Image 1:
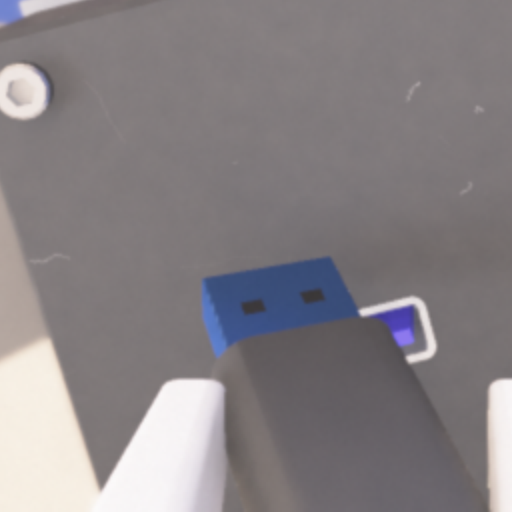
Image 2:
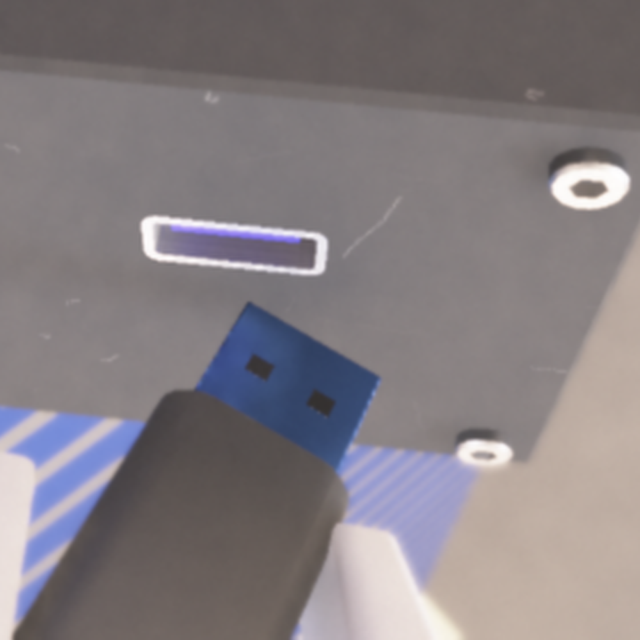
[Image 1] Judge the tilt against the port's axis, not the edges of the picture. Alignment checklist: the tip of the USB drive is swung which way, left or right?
left
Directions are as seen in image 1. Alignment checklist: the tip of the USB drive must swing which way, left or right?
right
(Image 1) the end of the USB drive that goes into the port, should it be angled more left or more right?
right
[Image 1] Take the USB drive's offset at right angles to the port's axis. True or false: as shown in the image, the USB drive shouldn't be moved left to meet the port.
True
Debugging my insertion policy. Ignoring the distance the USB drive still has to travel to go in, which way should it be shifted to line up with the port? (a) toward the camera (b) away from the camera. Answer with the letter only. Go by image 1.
b
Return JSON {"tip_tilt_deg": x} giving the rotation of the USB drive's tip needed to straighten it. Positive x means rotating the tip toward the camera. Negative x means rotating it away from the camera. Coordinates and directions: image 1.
{"tip_tilt_deg": -10}
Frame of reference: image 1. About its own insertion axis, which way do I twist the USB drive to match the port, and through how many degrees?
Counterclockwise, through 15 degrees.
